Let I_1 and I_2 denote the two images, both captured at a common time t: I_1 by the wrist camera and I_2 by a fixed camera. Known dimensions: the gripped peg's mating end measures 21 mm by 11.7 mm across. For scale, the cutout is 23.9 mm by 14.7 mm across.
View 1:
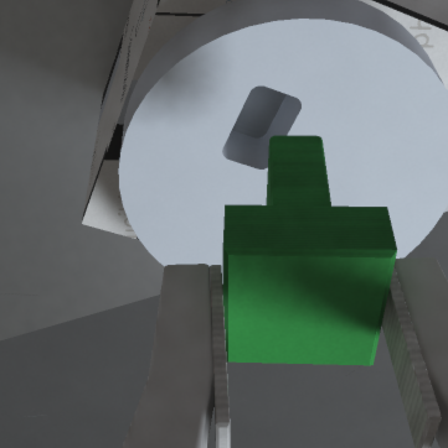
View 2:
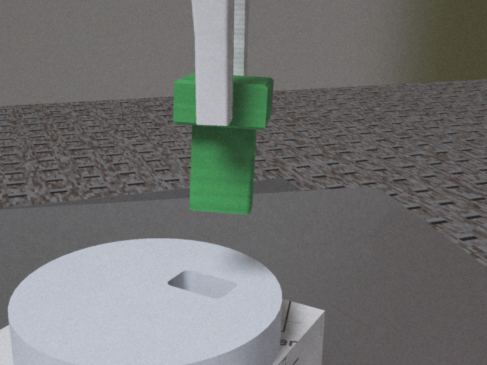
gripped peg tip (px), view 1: (293, 175)
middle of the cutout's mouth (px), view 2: (202, 283)
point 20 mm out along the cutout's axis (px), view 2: (201, 234)
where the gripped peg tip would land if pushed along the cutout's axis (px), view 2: (220, 290)

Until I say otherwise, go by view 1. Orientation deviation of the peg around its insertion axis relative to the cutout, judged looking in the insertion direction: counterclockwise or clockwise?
counterclockwise
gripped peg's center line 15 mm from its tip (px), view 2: (223, 165)
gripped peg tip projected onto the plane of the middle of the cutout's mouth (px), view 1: (279, 103)
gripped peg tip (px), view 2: (221, 207)

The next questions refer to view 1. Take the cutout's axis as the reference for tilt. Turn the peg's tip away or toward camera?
toward

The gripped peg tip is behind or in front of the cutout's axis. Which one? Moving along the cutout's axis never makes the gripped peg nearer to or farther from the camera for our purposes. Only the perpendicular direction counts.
in front

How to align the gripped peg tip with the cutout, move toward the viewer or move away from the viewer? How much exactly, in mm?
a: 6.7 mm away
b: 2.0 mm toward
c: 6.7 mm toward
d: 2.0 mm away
a
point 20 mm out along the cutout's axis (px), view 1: (267, 172)

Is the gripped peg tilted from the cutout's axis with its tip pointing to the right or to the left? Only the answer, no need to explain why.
right
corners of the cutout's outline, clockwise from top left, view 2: (164, 283), (186, 269), (239, 283), (219, 299)
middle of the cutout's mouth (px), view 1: (261, 129)
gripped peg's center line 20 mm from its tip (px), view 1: (297, 229)
